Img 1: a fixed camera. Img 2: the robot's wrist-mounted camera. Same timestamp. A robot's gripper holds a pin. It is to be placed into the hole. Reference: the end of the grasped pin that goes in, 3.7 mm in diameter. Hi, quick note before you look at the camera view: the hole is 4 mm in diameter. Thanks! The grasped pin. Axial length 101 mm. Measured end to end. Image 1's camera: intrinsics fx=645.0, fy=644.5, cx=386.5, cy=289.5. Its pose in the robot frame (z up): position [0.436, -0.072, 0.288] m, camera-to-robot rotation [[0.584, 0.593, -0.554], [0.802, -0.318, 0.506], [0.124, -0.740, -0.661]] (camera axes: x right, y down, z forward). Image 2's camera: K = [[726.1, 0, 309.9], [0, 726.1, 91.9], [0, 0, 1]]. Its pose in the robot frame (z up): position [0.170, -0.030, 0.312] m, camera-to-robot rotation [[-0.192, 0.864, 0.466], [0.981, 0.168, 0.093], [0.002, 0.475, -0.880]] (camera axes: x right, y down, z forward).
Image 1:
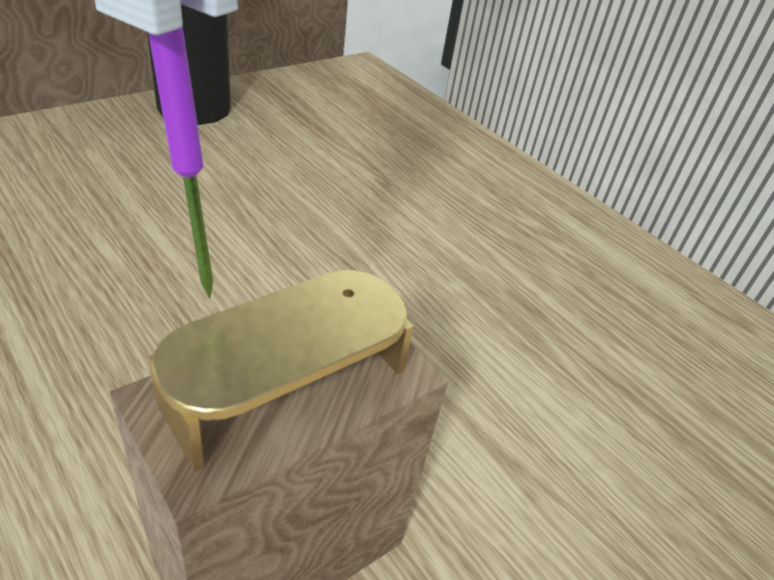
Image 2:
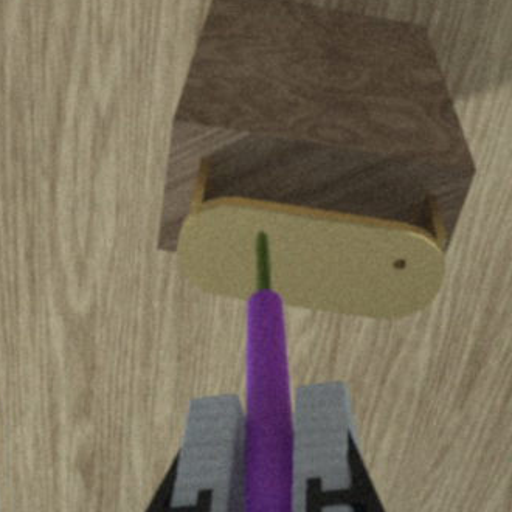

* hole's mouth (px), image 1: (348, 293)
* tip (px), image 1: (209, 297)
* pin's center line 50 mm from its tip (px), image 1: (182, 131)
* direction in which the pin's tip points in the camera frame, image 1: [0.01, 0.88, 0.47]
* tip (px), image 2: (261, 231)
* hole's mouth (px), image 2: (399, 264)
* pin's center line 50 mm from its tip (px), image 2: (265, 329)
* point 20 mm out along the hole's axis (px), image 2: (407, 313)
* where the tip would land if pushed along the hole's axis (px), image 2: (263, 213)
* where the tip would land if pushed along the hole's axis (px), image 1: (211, 316)
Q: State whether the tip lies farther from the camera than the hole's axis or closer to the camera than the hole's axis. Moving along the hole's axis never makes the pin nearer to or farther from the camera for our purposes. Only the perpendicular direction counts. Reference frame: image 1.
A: closer
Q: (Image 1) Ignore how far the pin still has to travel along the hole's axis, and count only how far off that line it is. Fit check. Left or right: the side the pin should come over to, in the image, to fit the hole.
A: Right
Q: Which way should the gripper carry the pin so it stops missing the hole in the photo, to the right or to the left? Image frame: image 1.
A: It should carry it to the right.
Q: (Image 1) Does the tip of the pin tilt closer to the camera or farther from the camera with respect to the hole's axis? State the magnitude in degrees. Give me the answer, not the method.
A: closer, 14°
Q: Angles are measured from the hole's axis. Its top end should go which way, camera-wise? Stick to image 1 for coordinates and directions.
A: Toward the camera.
